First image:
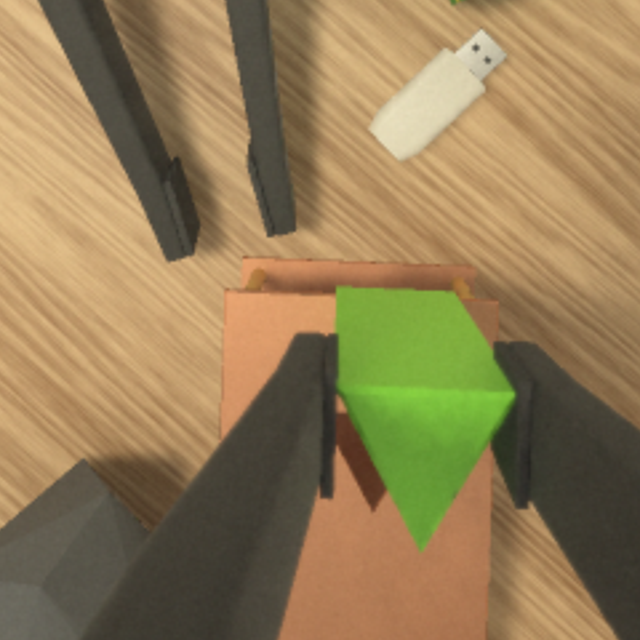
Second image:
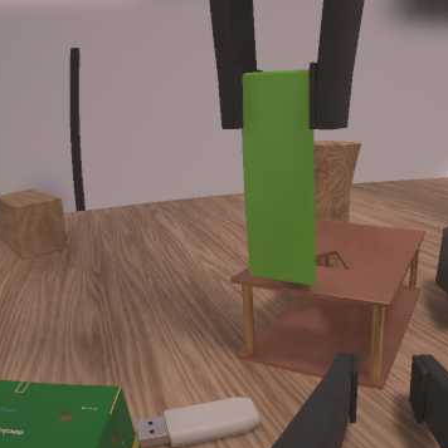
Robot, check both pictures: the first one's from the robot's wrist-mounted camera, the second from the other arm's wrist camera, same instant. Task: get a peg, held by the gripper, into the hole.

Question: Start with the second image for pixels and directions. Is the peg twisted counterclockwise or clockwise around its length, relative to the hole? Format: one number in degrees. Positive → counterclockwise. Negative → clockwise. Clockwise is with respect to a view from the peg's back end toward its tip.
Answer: 0
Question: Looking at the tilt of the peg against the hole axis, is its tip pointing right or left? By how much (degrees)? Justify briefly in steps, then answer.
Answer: Tip at (290, 273)
50 mm back along its center line: (286, 161)
If it were straight, that would be at (289, 160)
The difference has a component of 2.3 px left
At about 2.42 px/mm, that's 2.3 / 2.42 = 1.0 mm
Its back end leans asin(1.0 / 50) = 1° that way, so its tip points right
Answer: 1° right
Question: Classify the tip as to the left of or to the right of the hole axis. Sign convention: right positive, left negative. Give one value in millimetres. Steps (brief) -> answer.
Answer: Tip at (290, 273), hole at (325, 260)
Gap along the axis ≈ 4.5 mm
Pushed straight in, it lands at (290, 283)
Its miss has a component of 34.2 px left
Scale that way ≈ 2.07 px/mm
Offset = 34.2 / 2.07 = 16.5 mm
Answer: -16.5
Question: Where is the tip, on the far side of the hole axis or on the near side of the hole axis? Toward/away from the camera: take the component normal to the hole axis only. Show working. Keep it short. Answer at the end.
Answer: The second image: tip at (290, 273), hole at (325, 260)
The first image: tip at (393, 322), hole at (375, 446)
Let g be the gap along the axis, d the offset away from the second image's camera, and s the offset to the right in the second image
s ≈ -16.5 mm
In the second image it looks -6.3 mm out along the axis: 0.95 g + 0.33 d + 0.01 s = -6.3
In the first image it looks -30.0 mm out along the axis: 0.4 g + 0.88 d + 0.24 s = -30.0
Solving: g = 4.5 mm, d = -31.7 mm
Answer: near side
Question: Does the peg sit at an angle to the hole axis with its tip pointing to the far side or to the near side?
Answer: far side
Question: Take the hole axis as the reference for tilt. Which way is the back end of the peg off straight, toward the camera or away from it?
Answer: Toward the camera, by 3°.
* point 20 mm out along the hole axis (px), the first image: (378, 481)
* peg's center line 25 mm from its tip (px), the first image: (400, 347)
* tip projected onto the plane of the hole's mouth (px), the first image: (392, 317)
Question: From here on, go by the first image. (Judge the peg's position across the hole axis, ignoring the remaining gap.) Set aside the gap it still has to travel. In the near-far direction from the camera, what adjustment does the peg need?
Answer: Move it farther from the camera.
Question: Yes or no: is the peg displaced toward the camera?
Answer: Yes
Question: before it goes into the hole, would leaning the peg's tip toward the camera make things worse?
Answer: no
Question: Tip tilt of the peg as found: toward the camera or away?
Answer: As found, the tip is tilted 3° away from the camera.
